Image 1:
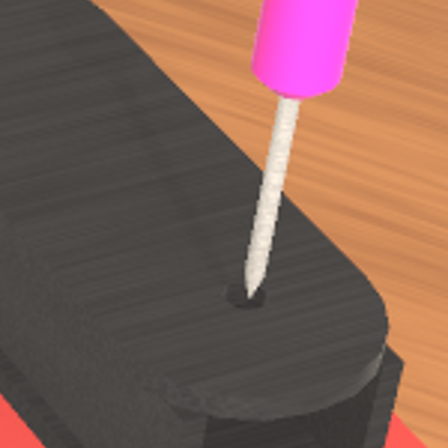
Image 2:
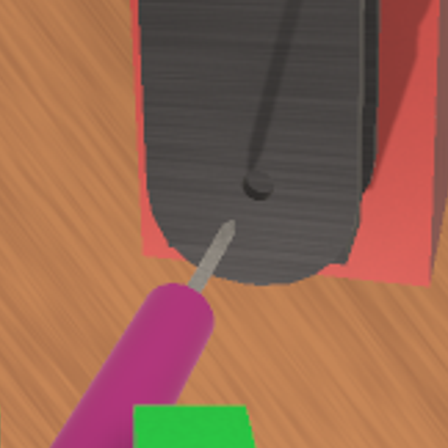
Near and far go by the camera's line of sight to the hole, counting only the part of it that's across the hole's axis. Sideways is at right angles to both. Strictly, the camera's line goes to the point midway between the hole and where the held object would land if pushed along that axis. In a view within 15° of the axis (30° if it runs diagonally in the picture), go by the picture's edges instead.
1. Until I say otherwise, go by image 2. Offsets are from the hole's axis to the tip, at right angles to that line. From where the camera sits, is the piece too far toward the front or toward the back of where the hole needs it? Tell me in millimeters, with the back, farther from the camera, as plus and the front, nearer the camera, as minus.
+5.3 mm
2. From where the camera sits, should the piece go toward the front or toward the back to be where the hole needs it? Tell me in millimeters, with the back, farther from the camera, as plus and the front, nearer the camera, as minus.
-5.3 mm
